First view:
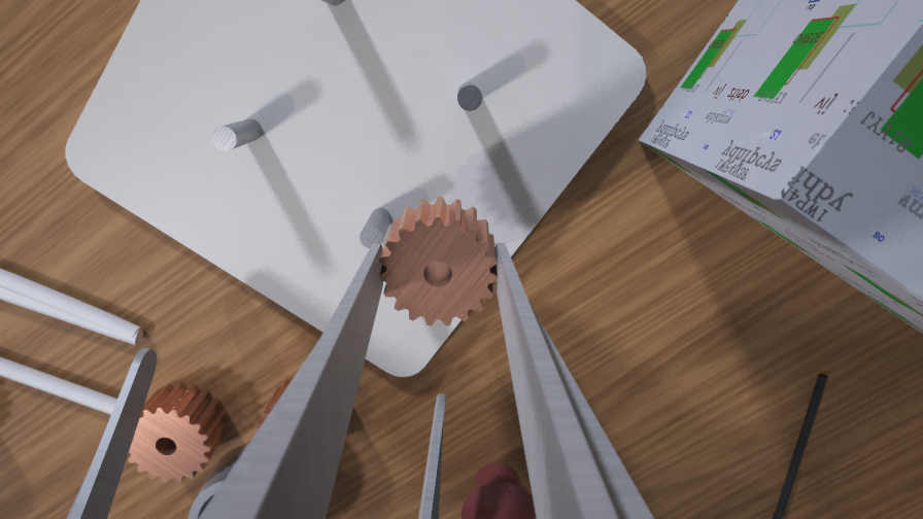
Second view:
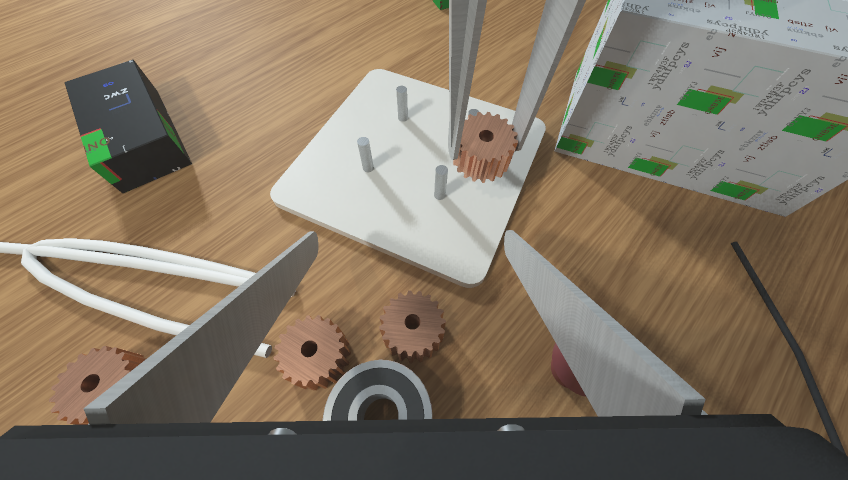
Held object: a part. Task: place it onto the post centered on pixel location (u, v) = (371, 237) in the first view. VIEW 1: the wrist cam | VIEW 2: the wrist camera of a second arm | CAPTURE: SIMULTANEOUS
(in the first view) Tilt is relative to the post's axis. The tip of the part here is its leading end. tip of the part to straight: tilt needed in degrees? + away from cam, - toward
+5°
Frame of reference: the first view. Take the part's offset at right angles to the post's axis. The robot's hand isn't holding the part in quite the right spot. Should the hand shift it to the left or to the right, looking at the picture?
It should shift it to the left.
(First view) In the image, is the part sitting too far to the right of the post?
Yes
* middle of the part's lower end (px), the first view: (440,248)
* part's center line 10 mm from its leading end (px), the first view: (439,261)
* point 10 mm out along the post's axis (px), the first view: (366,246)
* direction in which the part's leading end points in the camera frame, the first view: [0.01, -0.39, 0.92]
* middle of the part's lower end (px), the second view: (480,158)
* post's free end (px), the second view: (441,169)
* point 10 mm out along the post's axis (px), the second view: (442,158)
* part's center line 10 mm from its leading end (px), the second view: (483,146)
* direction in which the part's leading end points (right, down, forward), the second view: [-0.01, 0.41, 0.91]
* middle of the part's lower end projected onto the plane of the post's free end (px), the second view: (479,166)
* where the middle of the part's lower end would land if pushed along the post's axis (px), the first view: (441,242)
